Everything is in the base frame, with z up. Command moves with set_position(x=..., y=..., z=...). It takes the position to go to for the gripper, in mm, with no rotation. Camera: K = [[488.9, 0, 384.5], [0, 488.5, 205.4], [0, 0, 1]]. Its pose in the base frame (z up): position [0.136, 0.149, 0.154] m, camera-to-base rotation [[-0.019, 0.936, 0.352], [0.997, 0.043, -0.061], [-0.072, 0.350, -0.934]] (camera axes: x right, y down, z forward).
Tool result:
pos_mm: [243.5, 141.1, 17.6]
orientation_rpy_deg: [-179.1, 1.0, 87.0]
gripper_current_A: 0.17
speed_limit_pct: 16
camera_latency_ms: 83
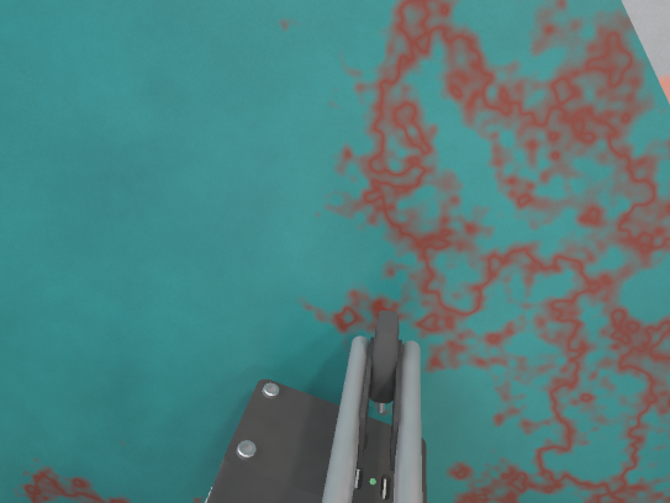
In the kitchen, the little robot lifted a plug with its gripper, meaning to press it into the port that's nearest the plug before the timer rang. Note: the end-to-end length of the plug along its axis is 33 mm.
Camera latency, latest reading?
83 ms
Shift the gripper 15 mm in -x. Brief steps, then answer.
Now at [243.5, 141.1, 17.6]
Move by [-15.0, 0.0, 0.0]
x: 243.5 - 15.0 = 228.5
y: 141.1 + 0.0 = 141.1
z: 17.6 + 0.0 = 17.6
Answer: set_position(x=228.5, y=141.1, z=17.6)
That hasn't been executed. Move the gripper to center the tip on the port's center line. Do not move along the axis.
set_position(x=243.5, y=141.0, z=18.3)
